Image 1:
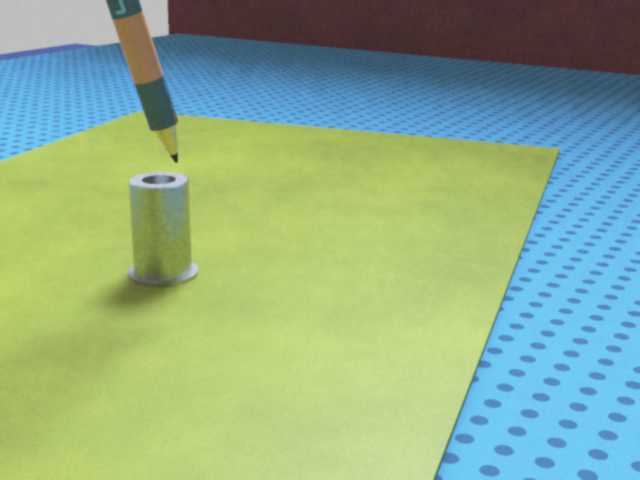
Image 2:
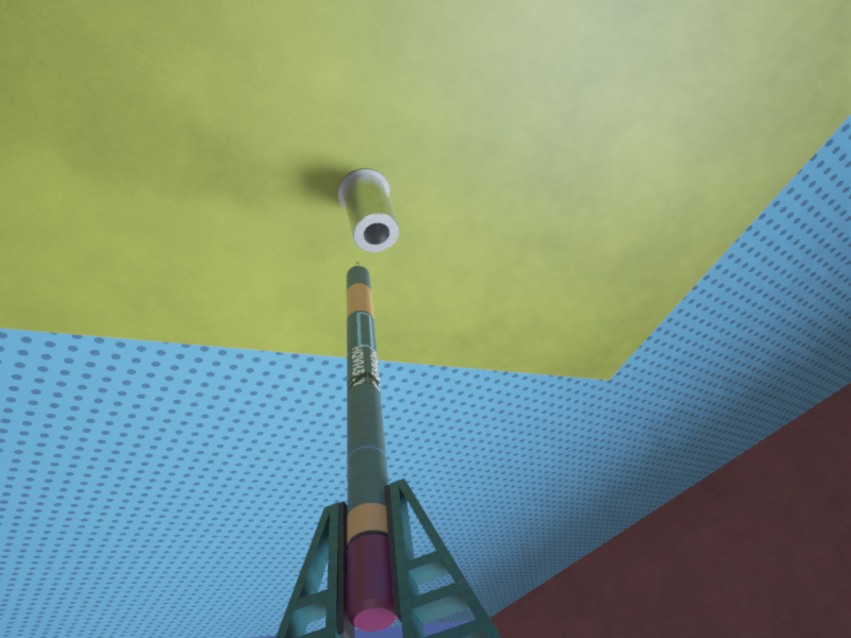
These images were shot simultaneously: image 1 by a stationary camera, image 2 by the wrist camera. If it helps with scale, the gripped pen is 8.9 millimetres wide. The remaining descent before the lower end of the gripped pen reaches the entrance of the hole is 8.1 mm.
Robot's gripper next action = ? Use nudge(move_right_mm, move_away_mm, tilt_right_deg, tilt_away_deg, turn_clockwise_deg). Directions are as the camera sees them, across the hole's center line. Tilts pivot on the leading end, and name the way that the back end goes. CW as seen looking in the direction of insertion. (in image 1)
nudge(-5.7, 10.2, 15, 5, 0)
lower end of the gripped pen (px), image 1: (176, 162)
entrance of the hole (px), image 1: (158, 179)
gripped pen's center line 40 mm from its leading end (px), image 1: (134, 35)
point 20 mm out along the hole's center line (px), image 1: (156, 117)
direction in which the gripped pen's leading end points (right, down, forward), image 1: [0.23, 0.87, 0.43]
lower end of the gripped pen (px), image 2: (357, 262)
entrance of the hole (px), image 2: (376, 233)
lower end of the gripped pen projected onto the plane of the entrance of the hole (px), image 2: (354, 250)
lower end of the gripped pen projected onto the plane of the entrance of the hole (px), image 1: (177, 187)

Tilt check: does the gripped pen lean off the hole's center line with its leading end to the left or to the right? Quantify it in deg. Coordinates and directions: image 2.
right, 4°

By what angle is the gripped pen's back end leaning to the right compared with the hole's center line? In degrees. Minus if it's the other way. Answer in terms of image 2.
-4
